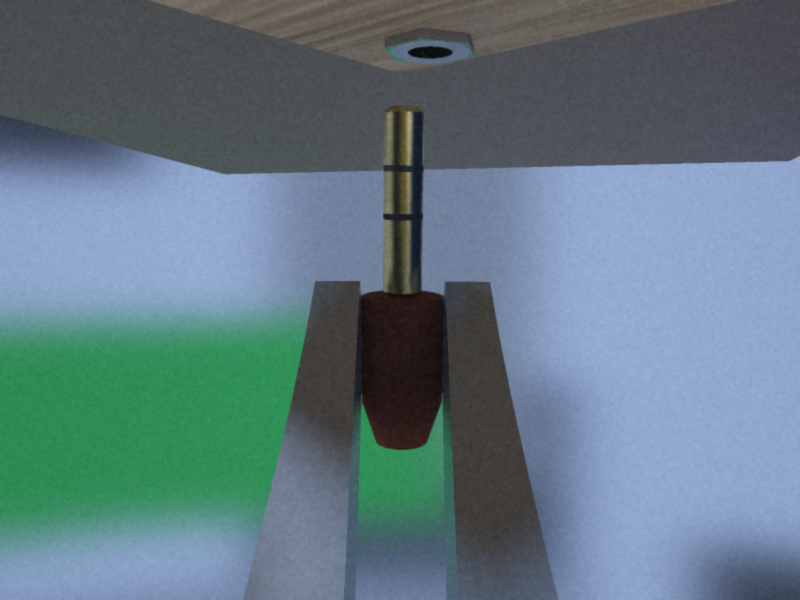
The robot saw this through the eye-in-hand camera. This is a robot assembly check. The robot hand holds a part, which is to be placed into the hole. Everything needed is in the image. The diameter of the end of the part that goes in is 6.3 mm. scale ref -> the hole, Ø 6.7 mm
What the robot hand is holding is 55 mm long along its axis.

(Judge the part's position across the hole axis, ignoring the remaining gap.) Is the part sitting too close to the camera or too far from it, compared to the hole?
Too far

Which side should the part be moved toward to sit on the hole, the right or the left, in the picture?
right

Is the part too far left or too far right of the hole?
left

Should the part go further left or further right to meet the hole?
right

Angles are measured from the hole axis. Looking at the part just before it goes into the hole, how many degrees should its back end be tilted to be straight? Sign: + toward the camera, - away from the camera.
+8°
